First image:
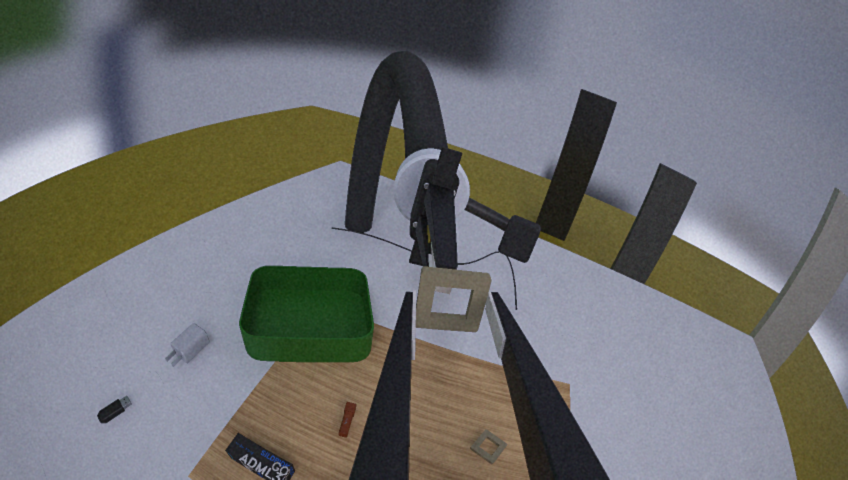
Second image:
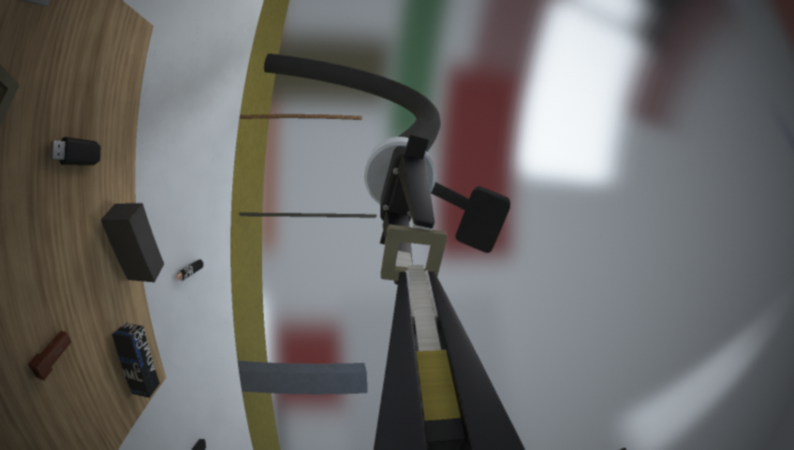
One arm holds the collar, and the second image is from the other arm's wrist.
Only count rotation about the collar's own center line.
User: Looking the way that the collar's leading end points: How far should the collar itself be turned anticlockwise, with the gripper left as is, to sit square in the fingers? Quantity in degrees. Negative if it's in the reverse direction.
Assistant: +6
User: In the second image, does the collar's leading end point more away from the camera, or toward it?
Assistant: toward
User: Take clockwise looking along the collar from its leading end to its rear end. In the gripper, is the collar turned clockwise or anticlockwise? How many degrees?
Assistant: 6 degrees anticlockwise
